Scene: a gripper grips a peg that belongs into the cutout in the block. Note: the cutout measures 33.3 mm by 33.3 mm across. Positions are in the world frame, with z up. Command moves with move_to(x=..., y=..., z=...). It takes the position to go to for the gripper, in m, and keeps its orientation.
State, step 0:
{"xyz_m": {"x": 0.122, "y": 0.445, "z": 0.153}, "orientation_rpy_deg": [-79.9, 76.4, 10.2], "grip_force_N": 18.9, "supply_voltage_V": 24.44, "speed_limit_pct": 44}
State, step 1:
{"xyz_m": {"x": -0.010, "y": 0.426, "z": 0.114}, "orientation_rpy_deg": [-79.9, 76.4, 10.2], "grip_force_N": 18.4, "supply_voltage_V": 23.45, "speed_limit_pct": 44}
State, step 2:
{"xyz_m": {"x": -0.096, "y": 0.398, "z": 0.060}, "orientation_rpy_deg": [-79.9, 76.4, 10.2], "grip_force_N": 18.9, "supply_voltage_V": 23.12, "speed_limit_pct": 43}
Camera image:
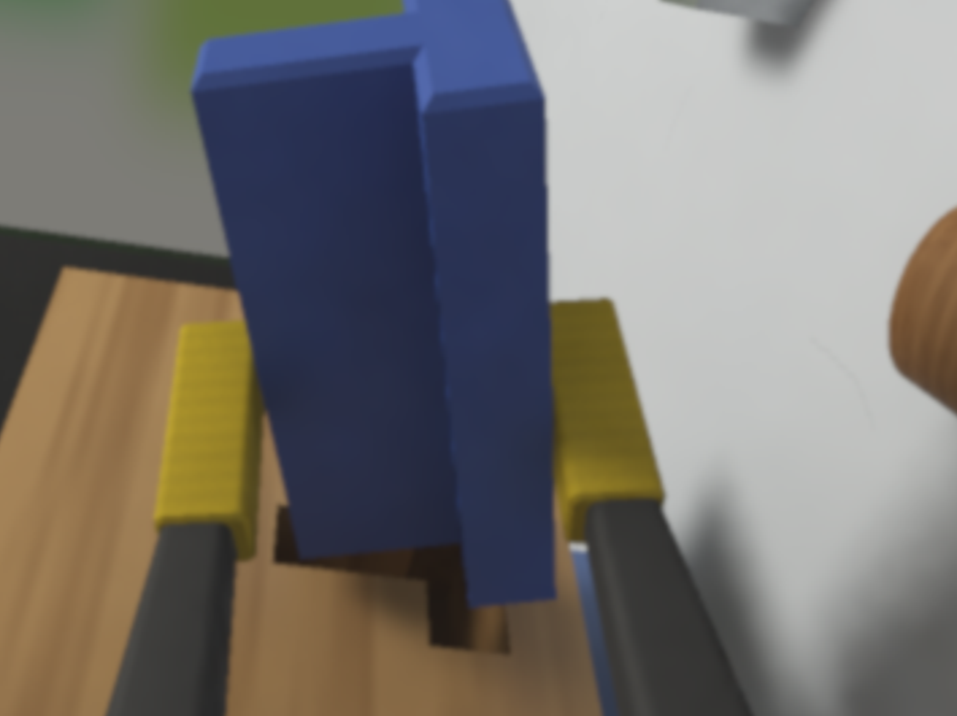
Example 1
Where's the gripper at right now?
{"x": -0.096, "y": 0.398, "z": 0.060}

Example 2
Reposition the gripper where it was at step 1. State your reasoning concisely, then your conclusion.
Now at {"x": -0.096, "y": 0.398, "z": 0.060}
Move by {"x": 0.086, "y": 0.028, "z": 0.054}
x: -0.096 + 0.086 = -0.010
y: 0.398 + 0.028 = 0.426
z: 0.060 + 0.054 = 0.114
So: move_to(x=-0.010, y=0.426, z=0.114)
